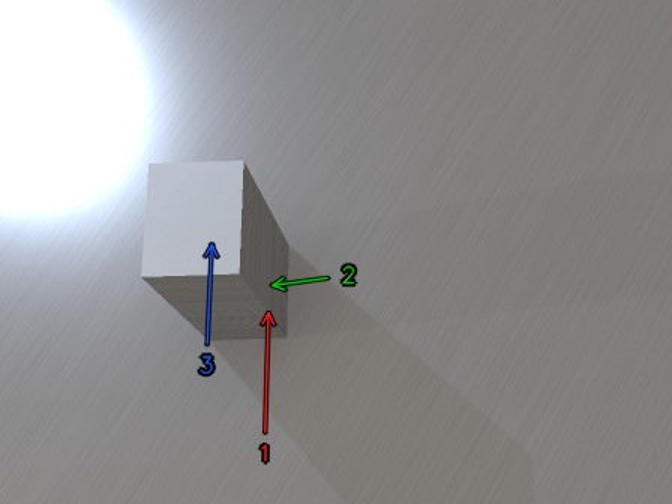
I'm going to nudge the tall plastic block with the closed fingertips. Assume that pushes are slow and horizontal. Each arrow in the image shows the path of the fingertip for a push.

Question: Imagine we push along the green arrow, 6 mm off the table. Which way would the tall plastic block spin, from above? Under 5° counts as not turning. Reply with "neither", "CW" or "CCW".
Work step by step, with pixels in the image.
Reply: The push goes from [328, 278] to [272, 285].
In the image, it goes mostly left.
The center of mass is at [224, 259]. Projected to the push's height, it's at [246, 288].
The push's line passes through the center of mass.
Pushing left, through the center of mass, slides it with almost no turn.
Answer: neither
